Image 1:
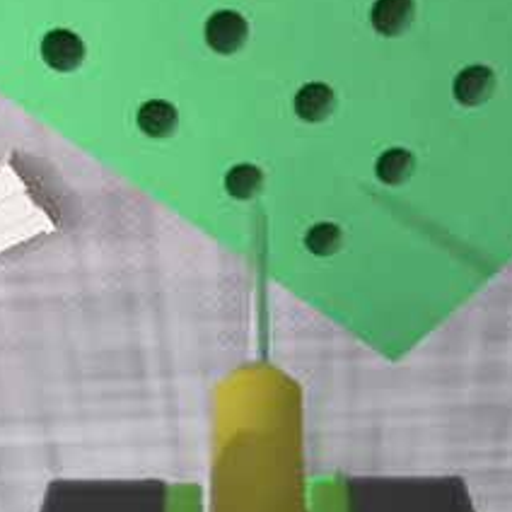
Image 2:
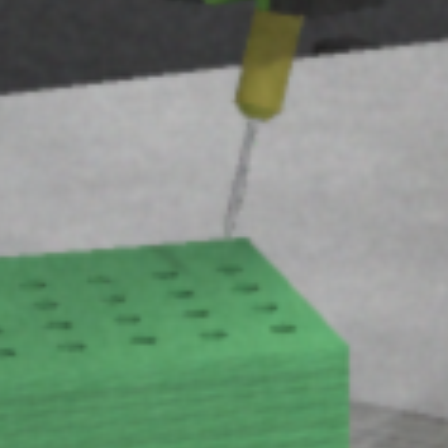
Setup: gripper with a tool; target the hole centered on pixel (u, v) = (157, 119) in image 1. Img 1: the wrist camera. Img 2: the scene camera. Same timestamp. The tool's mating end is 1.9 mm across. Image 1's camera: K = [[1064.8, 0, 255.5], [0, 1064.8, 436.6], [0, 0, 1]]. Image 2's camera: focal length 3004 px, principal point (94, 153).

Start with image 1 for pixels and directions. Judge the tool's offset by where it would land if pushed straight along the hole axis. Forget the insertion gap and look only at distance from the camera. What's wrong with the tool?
Too far from the camera.

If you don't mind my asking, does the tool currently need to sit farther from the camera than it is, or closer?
closer

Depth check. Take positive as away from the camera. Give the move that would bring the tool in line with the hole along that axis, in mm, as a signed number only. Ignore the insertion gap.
-2.6

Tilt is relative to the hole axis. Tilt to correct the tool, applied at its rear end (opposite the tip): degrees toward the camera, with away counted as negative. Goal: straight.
22.1°

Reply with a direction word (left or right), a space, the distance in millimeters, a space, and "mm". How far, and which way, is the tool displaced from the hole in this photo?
right 9.3 mm

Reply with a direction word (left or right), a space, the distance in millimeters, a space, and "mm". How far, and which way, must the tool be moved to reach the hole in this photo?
left 9.3 mm

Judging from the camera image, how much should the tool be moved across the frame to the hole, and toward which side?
9.3 mm toward the left
